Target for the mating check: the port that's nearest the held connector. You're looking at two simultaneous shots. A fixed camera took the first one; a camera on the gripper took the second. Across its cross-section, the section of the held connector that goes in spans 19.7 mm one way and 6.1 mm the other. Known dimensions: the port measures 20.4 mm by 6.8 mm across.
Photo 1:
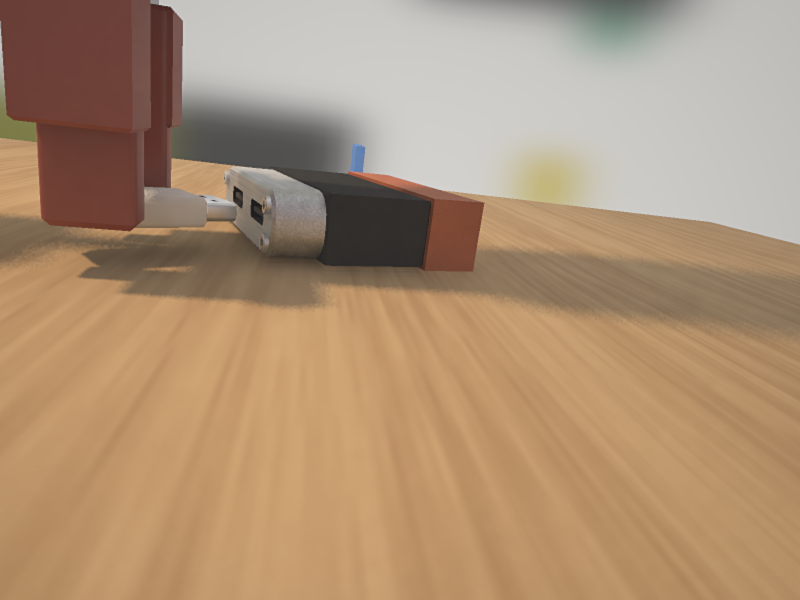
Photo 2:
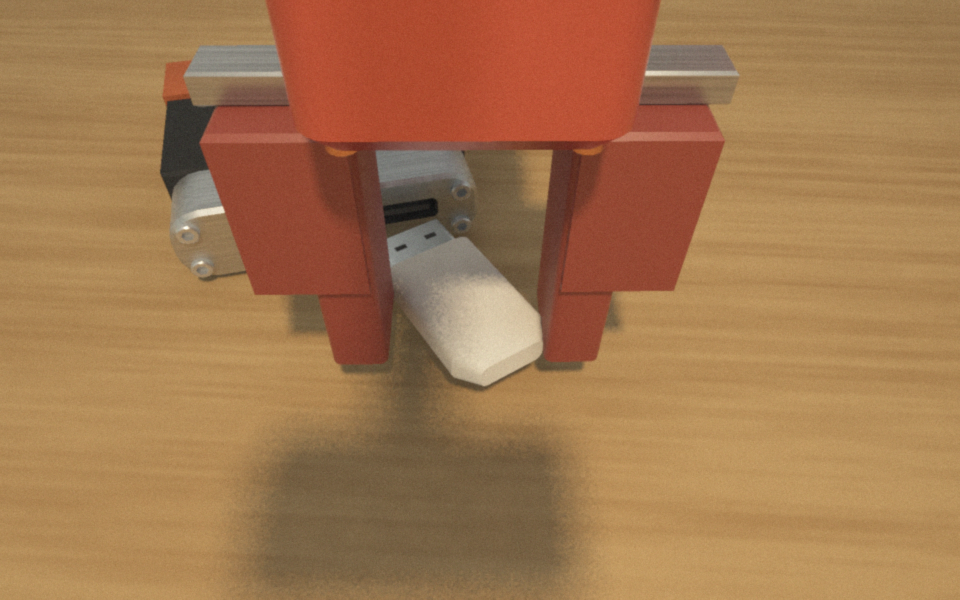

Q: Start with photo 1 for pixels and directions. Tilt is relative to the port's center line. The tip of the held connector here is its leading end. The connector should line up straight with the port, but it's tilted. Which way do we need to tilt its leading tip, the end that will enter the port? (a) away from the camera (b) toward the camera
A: b
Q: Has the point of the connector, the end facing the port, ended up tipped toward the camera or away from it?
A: Away from it
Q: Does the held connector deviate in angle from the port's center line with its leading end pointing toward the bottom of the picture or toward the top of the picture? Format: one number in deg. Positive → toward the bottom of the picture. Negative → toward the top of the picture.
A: -2
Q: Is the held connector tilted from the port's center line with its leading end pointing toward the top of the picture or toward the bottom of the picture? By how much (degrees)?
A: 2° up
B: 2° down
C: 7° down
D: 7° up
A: A
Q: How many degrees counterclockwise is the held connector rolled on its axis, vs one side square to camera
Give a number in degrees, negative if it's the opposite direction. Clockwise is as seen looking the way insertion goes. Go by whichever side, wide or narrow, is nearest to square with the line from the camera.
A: -10
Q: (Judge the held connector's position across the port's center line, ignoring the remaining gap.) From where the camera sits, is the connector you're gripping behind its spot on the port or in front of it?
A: Behind
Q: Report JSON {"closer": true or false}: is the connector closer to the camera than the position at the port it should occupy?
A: {"closer": false}
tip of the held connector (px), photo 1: (222, 207)
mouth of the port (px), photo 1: (256, 211)
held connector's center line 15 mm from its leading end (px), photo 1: (179, 207)
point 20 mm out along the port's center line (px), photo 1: (197, 208)
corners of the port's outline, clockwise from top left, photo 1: (251, 197), (264, 206), (262, 226), (250, 215)
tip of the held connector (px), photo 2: (406, 238)
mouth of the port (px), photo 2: (402, 212)
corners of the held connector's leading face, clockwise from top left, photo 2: (372, 243), (438, 217), (439, 234), (374, 260)
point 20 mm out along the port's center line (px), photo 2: (416, 260)
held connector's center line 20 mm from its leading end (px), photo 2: (445, 284)
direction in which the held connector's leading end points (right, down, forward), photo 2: [-0.54, -0.62, 0.57]
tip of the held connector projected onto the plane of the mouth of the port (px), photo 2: (399, 211)
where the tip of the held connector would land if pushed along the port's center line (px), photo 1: (256, 209)
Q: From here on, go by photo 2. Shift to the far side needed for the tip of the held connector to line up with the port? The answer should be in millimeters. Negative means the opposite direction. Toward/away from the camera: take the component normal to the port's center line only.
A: 0.6
